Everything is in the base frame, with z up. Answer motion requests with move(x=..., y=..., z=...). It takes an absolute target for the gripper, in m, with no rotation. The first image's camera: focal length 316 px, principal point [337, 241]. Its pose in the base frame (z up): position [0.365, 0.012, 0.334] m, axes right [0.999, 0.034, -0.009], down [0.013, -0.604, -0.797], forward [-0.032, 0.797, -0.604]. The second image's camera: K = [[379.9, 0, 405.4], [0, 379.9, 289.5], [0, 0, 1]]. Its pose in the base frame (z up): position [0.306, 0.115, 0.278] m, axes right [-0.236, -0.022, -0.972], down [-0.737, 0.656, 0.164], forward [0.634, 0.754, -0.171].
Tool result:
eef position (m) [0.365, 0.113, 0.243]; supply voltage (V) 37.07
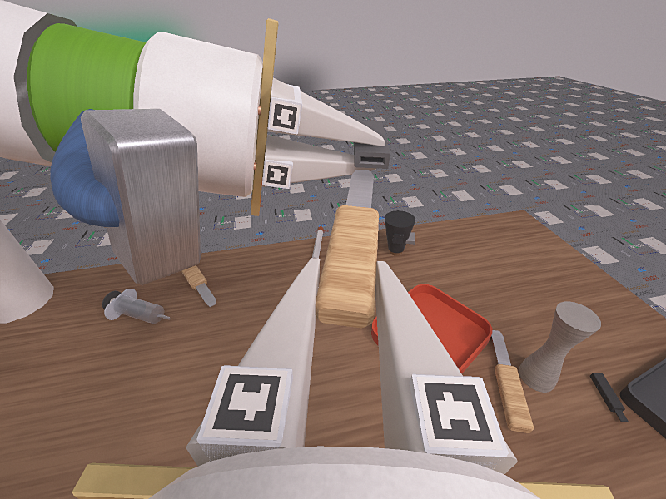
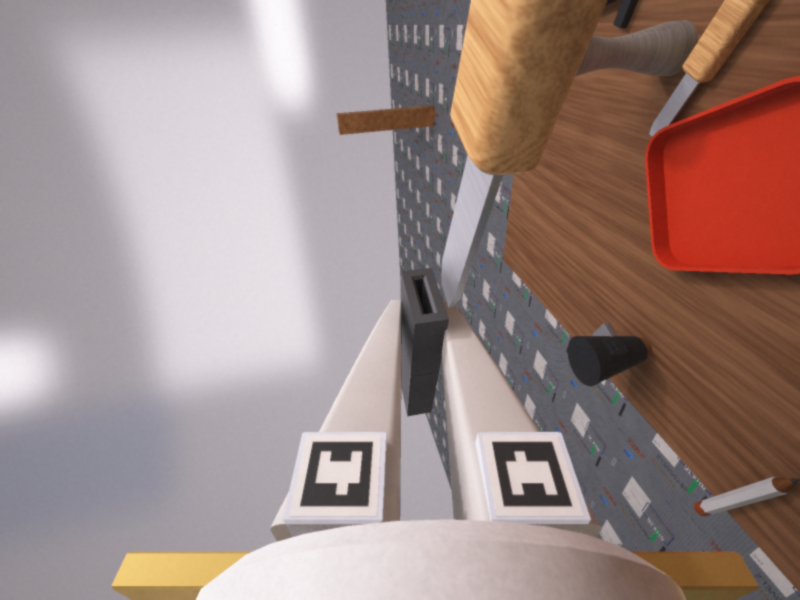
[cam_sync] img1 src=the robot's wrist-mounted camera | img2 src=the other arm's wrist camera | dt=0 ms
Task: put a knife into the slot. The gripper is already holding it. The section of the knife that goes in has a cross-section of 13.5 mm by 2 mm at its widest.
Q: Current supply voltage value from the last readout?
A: 37.07 V

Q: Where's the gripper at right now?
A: [0.365, 0.113, 0.243]
